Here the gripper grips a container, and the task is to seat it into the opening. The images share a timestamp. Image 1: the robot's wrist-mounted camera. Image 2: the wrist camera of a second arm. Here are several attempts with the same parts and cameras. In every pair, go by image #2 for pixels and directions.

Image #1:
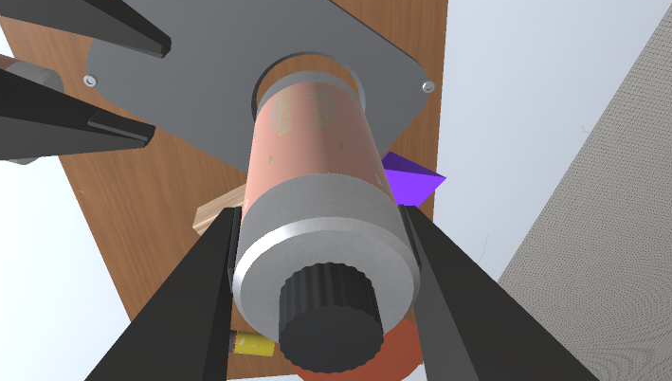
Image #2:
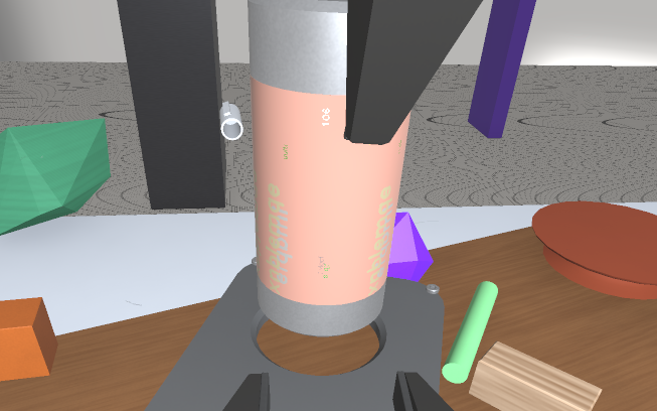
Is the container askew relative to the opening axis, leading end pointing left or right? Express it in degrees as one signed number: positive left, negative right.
0
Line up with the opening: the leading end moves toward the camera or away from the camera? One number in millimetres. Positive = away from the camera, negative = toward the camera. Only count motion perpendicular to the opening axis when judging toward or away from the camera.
0
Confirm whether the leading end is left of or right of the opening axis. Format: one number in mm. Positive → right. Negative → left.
0
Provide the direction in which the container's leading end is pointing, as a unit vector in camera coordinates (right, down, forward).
[-0.03, 0.80, 0.60]
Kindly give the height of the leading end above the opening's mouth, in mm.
13

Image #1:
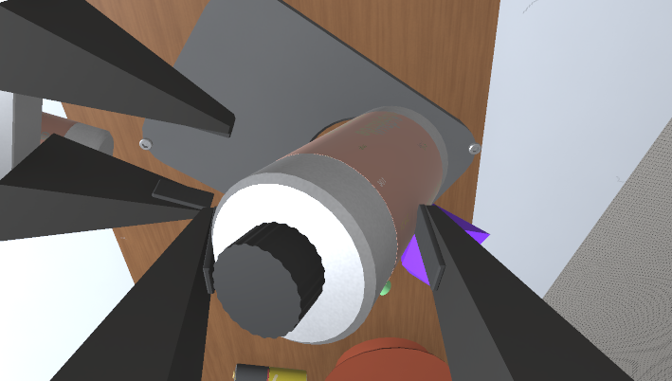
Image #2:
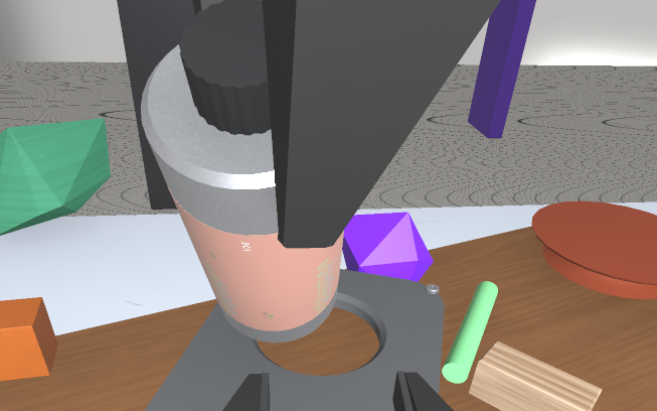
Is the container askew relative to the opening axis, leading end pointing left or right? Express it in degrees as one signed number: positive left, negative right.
-2
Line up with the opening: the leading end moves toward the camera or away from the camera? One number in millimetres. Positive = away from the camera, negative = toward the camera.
-8
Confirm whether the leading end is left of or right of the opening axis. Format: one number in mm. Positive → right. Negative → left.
-16
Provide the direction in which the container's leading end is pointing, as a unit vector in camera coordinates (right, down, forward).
[0.01, 0.38, 0.93]
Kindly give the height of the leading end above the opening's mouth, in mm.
12
